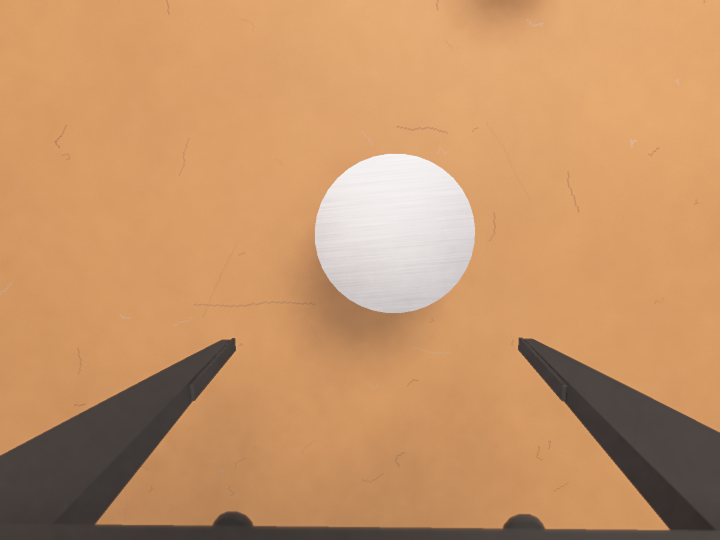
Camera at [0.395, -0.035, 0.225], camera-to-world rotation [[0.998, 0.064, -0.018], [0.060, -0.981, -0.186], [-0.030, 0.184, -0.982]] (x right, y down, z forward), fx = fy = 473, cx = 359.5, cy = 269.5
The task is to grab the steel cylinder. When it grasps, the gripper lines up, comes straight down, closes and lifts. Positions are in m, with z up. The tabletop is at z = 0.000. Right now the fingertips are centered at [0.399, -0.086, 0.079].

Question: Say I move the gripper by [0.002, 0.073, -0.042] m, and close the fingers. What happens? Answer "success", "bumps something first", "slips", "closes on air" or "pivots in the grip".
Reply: closes on air

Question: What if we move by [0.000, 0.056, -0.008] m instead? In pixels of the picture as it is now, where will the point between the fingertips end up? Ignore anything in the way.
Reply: [387, 168]

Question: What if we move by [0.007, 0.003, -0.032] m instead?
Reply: [394, 310]
